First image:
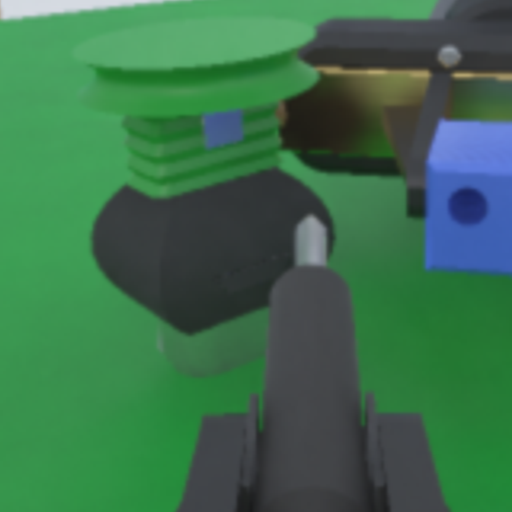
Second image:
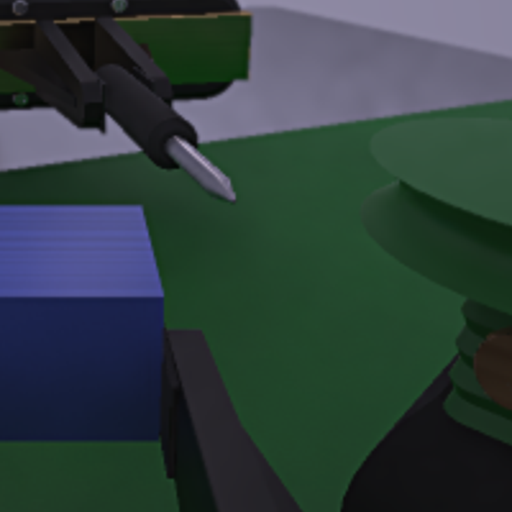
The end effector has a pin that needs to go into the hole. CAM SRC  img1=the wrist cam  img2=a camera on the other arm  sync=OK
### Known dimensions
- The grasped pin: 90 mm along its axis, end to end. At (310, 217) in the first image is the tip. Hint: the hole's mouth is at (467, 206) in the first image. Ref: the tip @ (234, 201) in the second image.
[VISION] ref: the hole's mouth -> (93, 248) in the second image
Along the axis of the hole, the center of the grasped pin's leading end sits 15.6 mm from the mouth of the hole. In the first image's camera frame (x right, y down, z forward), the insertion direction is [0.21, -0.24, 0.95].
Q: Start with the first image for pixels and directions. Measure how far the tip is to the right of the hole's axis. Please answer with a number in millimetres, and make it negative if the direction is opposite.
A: -25.9
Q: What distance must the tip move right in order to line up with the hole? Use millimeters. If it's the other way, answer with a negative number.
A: 25.9
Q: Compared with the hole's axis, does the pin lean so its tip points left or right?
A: left
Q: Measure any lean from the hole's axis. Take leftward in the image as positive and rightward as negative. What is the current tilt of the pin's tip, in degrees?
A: 11.1°
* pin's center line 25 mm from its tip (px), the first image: (311, 275)
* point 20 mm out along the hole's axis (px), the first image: (461, 246)
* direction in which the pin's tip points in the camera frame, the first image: [0.02, -0.25, 0.97]
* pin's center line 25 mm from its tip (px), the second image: (187, 157)
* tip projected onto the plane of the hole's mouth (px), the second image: (253, 238)
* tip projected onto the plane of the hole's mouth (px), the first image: (326, 189)
